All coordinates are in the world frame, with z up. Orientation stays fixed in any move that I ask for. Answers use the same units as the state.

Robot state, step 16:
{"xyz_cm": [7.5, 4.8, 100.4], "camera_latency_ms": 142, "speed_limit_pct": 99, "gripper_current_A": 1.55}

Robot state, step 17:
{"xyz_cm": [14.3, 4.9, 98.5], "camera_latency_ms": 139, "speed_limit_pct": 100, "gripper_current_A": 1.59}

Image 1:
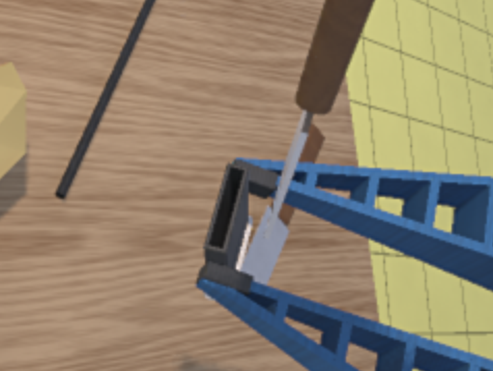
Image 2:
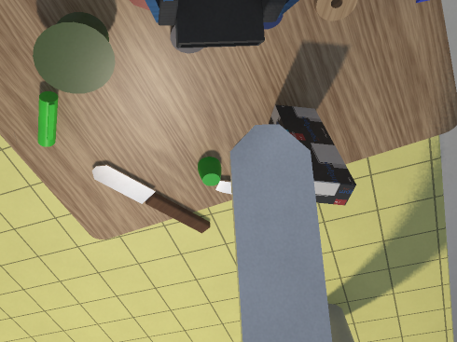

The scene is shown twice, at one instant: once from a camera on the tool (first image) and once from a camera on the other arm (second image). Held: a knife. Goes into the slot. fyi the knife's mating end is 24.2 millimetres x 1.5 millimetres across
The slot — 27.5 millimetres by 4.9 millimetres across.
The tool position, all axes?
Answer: [14.3, 4.9, 98.5]
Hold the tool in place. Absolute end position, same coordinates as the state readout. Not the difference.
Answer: [14.3, 4.9, 98.5]
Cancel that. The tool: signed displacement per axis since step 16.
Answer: [6.8, 0.1, -1.9]
